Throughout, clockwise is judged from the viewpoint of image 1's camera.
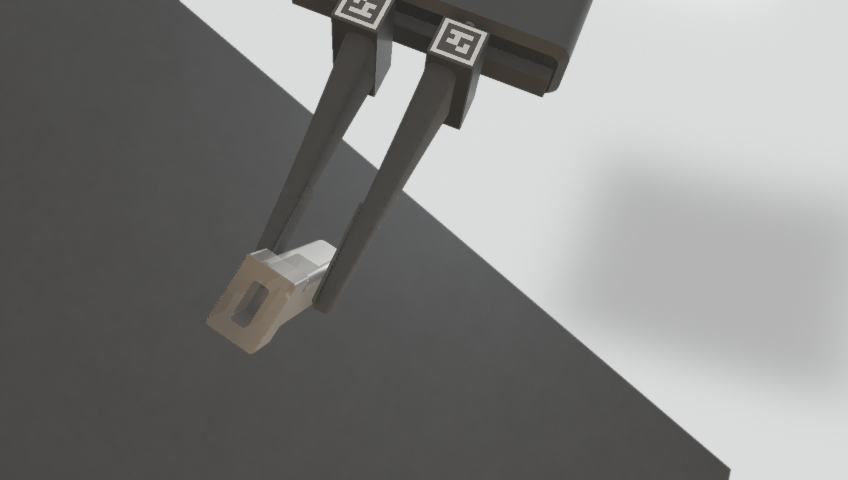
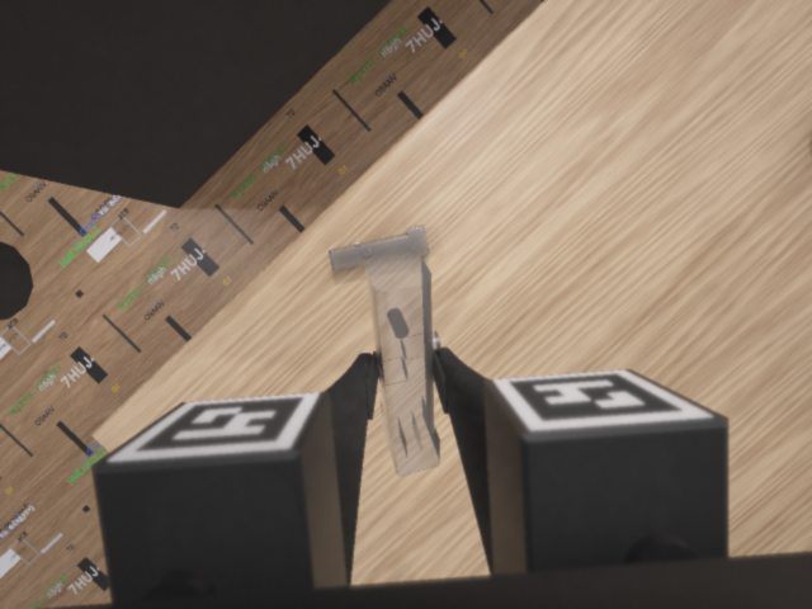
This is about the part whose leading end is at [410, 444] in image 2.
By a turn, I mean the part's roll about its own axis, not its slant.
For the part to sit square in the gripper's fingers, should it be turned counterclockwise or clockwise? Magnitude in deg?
13° counterclockwise
